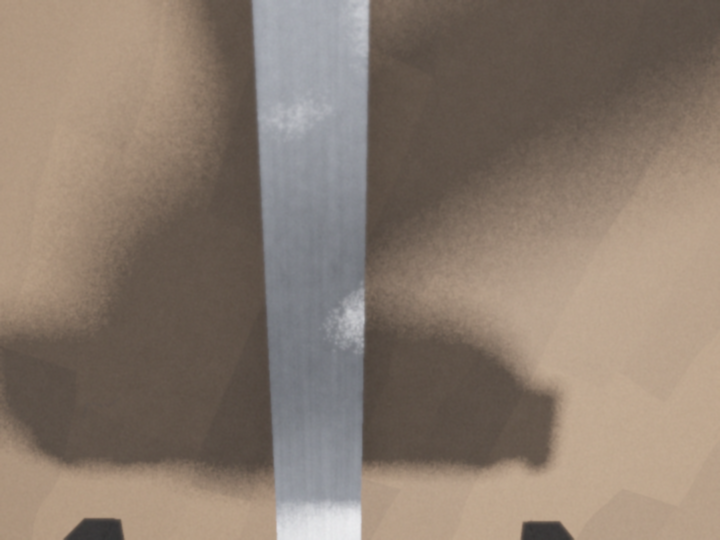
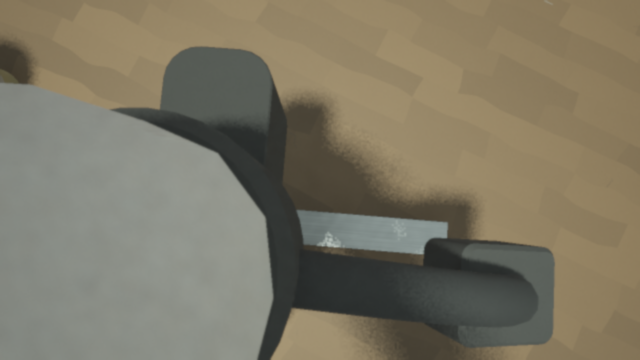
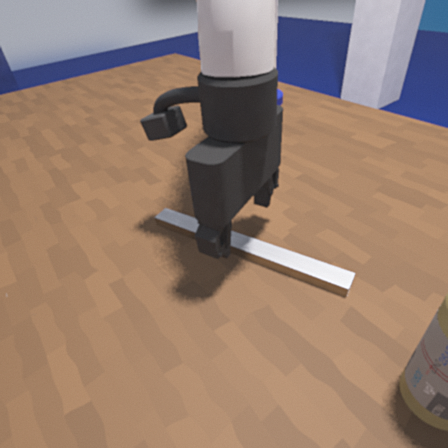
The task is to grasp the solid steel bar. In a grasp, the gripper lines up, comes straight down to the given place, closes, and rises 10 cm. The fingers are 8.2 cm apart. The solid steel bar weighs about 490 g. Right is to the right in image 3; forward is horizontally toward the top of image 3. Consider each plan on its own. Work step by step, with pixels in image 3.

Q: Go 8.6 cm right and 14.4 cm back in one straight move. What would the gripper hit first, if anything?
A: Path of the gripper's tip: (243, 226) to (371, 350)
Height above the table: 3.2 cm to 3.2 cm
Nothing is in the way.
Answer: Nothing

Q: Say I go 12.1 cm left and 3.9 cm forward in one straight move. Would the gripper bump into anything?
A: Path of the gripper's tip: (243, 226) to (138, 211)
Height above the table: 3.2 cm to 3.2 cm
Nothing is in the way.
Answer: No.

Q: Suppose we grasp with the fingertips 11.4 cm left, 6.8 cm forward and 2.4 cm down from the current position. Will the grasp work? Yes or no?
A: Open fingertips: (130, 230) and (172, 195)
Their height above the table: 0.8 cm
Way in: clear.
Between the pads: nothing. They close 0.6 cm to the side of it.
Answer: No

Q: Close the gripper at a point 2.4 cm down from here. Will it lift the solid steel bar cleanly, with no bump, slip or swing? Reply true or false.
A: Open fingertips: (224, 267) and (260, 222)
Their height above the table: 0.8 cm
Way in: clear.
The fingers overlap it by 0.4 cm from their tips.
Width at the pads: 2.0 cm
Once gripped, the pads press on it head-on.
Weight: about 490 g
Center of mass: (242, 246), 0.0 cm horizontally from the middle of where it's gripped
The pads can hold that.
Answer: true

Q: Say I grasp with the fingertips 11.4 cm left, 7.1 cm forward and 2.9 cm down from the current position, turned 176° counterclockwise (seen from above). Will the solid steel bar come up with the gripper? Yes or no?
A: Open fingertips: (130, 231) and (175, 197)
Their height above the table: 0.3 cm
Way in: clear.
Between the pads: nothing. They close 0.6 cm to the side of it.
Answer: No

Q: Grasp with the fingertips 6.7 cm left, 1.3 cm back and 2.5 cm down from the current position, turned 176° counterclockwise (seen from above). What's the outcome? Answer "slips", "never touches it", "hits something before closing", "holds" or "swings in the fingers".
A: Open fingertips: (156, 279) and (205, 233)
Their height above the table: 0.7 cm
Way in: a finger hits the solid steel bar at (211, 232).
Answer: hits something before closing
